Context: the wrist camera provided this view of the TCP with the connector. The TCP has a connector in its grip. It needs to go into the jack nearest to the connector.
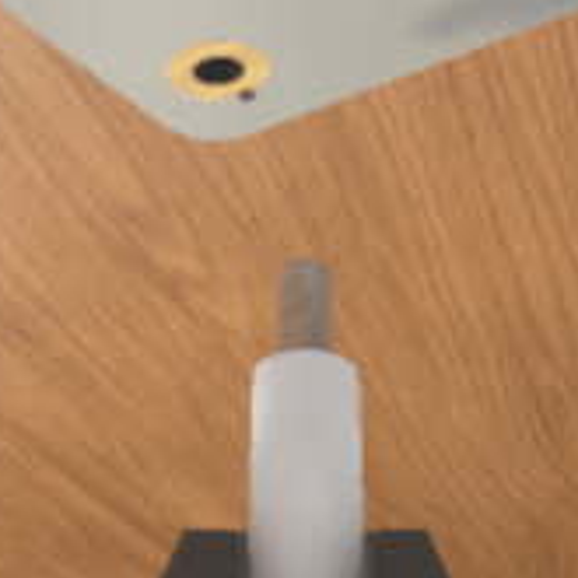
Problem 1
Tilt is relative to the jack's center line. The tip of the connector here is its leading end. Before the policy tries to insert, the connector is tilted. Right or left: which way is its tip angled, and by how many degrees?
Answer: Right, 4.0 degrees

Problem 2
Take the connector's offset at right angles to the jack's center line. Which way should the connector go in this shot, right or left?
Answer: It should go left.

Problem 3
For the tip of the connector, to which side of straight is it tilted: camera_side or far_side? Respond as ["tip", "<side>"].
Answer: ["tip", "far_side"]

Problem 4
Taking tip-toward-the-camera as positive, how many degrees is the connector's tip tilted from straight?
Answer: -5.3 degrees
